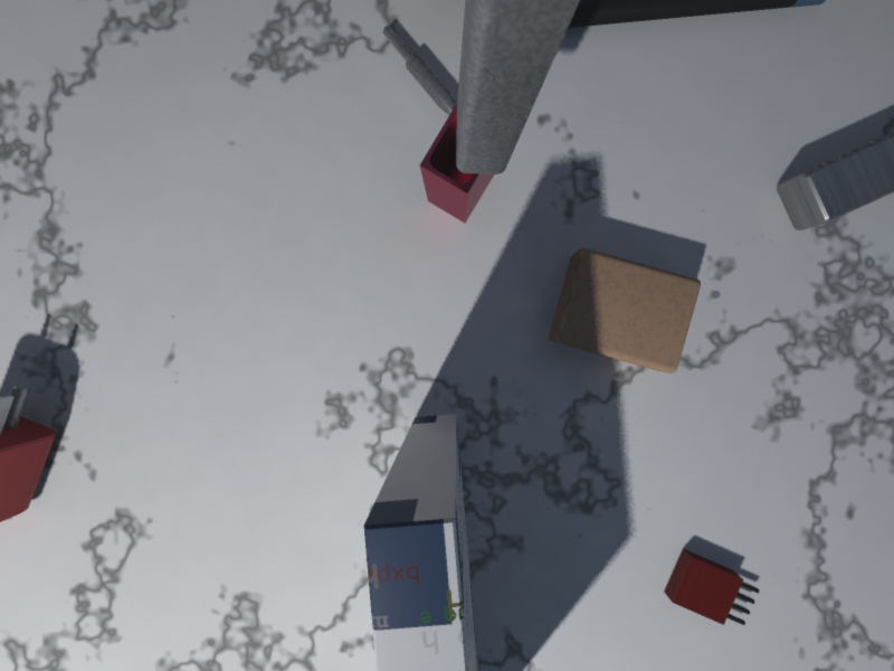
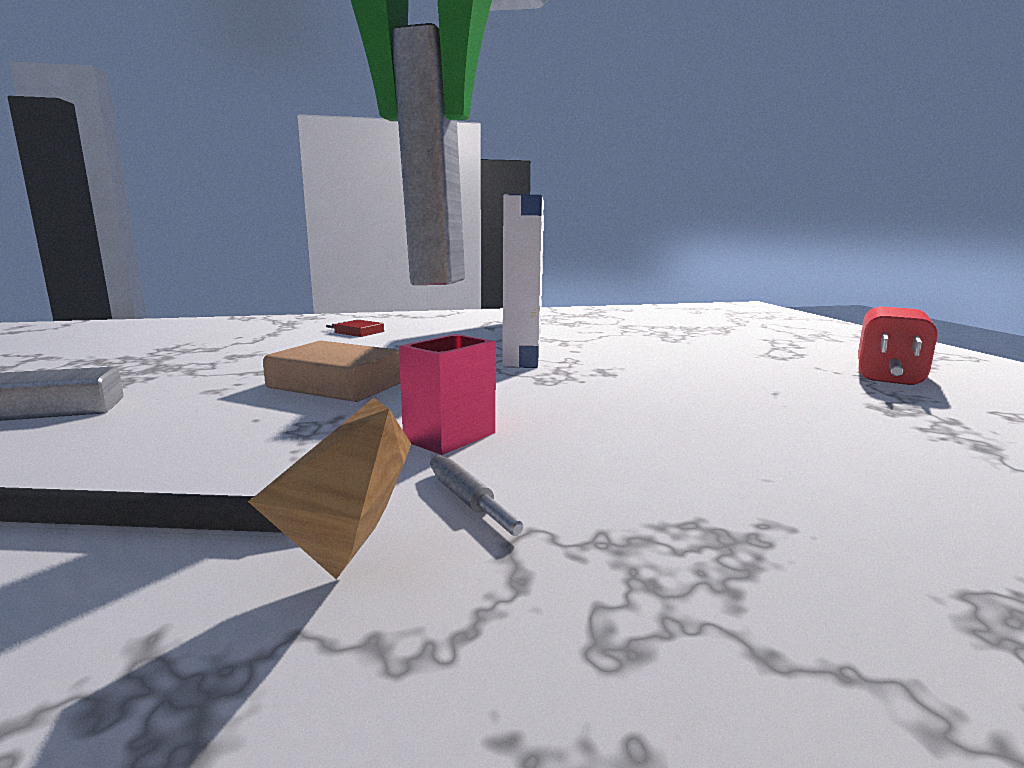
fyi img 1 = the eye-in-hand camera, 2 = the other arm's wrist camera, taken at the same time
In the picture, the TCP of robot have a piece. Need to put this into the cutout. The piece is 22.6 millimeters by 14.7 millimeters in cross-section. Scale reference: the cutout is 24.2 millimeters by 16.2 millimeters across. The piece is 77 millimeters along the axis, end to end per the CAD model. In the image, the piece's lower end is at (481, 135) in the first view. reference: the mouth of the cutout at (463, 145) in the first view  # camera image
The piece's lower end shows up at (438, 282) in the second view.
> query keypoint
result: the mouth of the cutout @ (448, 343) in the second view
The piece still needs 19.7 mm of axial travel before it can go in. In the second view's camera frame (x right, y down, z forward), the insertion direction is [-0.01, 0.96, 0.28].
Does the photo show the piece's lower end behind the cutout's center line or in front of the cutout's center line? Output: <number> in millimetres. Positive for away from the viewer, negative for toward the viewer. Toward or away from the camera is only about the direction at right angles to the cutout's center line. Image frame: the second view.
8.4
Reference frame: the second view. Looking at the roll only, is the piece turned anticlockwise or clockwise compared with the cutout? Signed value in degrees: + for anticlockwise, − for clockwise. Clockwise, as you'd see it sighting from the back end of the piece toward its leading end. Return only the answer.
30
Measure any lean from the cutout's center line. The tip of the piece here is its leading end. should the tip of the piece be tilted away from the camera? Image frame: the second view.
yes
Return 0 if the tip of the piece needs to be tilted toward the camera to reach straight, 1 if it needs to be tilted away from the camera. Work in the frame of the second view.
1
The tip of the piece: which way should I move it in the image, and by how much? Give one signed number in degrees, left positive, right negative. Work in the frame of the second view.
2°
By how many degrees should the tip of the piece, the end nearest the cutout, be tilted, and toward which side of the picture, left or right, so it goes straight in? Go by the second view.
2° to the left
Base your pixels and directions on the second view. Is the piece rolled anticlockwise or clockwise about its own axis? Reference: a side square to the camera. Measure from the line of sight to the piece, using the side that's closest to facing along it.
Clockwise
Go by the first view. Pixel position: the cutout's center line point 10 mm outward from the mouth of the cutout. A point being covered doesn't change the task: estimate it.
(464, 129)
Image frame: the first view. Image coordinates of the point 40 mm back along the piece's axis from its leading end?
(508, 16)
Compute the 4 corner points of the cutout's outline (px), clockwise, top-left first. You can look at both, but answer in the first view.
(461, 103), (501, 127), (465, 187), (426, 163)
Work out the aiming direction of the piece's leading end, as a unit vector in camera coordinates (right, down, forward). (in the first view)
[-0.04, -0.03, 1.00]
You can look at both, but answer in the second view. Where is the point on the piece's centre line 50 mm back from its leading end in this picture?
(429, 128)
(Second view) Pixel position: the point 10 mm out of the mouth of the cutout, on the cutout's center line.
(447, 314)
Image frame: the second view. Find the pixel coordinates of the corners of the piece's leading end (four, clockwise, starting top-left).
(411, 285), (429, 280), (464, 279), (449, 284)
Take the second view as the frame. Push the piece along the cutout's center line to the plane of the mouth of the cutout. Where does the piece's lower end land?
(440, 338)
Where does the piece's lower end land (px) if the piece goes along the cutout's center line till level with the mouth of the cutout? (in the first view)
(477, 167)
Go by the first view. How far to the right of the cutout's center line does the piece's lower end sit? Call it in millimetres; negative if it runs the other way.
5.4
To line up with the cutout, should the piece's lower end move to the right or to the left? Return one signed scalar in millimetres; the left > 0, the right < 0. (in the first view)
5.4
